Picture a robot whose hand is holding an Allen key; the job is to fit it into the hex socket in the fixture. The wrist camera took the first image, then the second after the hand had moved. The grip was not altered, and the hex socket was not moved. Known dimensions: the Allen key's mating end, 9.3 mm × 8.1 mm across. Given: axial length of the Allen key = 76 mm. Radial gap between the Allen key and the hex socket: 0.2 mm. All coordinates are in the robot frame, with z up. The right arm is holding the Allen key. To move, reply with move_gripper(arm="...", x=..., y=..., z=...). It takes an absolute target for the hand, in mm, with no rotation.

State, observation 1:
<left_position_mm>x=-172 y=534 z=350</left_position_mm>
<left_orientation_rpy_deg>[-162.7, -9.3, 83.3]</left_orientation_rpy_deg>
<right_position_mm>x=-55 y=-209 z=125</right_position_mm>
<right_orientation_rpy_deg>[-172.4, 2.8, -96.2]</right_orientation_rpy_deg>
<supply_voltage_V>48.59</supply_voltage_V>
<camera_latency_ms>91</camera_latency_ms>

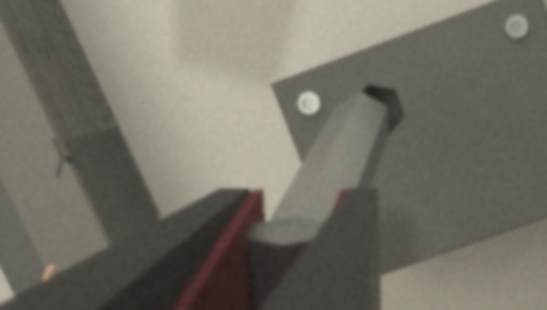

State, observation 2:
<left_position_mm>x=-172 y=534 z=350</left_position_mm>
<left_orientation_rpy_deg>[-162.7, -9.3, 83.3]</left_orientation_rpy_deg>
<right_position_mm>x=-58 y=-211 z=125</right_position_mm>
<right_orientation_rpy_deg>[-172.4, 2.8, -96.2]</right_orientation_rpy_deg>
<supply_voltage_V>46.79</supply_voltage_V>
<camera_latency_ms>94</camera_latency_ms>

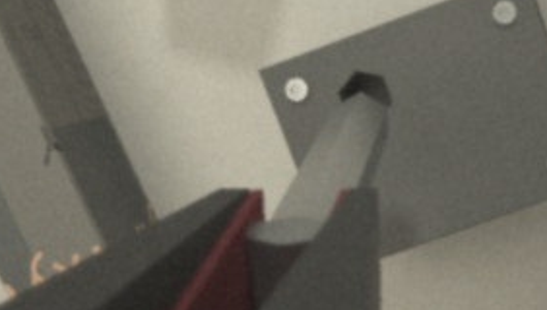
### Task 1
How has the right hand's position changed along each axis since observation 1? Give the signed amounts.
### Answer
x=-3 y=-2 z=0
